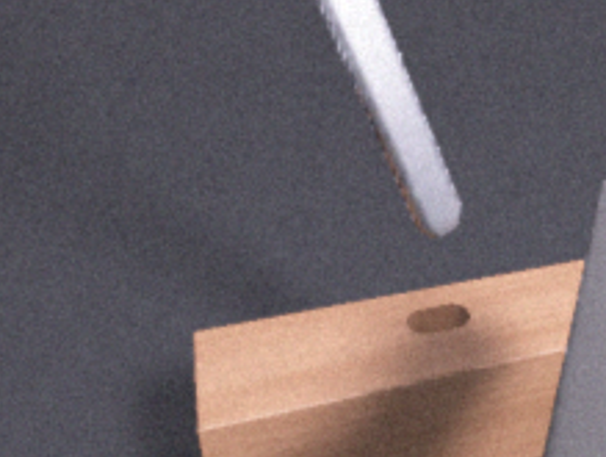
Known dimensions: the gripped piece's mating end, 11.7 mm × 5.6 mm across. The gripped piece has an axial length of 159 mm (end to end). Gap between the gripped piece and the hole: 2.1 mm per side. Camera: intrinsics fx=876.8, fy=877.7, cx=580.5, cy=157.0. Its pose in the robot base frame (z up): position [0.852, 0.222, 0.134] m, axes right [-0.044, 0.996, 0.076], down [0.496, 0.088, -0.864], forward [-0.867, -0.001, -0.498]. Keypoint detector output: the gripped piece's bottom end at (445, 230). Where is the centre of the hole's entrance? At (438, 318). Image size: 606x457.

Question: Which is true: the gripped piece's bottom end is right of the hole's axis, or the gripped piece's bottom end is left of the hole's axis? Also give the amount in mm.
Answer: Right, 1.6 mm

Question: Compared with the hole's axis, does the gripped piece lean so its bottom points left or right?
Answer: Right

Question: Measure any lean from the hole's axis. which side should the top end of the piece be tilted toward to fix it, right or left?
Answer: right

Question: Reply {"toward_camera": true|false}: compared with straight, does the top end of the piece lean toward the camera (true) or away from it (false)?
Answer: {"toward_camera": false}

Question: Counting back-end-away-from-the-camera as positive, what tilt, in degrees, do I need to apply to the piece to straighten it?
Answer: -9 degrees

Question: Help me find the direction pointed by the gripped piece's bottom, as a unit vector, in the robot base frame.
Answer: [0.08, 0.37, -0.93]

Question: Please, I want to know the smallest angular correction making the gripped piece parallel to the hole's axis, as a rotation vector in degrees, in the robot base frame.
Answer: [-22, 4, 0]

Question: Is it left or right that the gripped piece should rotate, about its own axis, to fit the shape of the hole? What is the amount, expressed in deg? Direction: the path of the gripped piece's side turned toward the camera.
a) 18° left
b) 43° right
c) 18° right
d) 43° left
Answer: a

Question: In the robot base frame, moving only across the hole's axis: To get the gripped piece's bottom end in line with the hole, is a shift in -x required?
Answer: Yes

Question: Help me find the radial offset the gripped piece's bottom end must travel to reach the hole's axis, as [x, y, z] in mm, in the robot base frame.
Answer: [-4.9, -2.5, 0.0]

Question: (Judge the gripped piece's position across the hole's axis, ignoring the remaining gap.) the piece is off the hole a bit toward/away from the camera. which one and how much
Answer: toward, 5.3 mm

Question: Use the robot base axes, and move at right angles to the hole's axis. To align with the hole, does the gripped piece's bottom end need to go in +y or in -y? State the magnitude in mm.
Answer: -y, 2.5 mm
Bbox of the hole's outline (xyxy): [407, 303, 469, 334]
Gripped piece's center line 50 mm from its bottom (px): (358, 27)
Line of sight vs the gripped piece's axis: 66°
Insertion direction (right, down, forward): [-0.08, 0.86, 0.50]
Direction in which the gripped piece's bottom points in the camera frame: [0.30, 0.87, 0.39]
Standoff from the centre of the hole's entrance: 30.6 mm
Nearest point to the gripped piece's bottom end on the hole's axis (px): (438, 217)
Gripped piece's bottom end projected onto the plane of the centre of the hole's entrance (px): (445, 332)
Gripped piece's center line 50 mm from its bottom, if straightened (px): (445, 25)
